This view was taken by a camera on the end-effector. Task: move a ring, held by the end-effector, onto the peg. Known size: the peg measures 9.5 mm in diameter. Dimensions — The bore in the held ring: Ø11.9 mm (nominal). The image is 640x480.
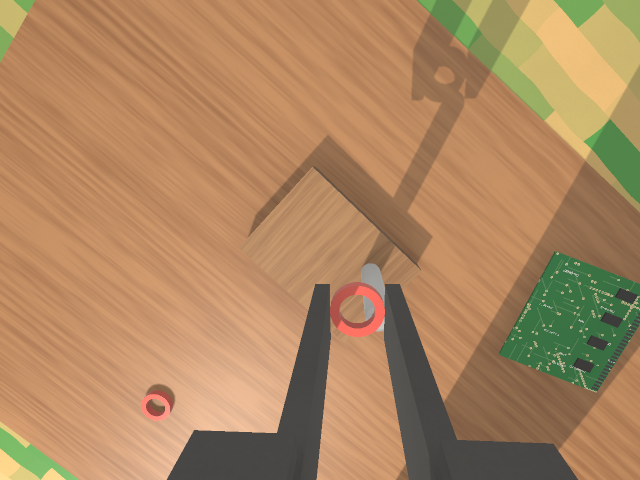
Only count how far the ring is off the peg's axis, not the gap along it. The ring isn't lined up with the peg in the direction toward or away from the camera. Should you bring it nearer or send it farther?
Farther
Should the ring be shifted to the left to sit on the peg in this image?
No
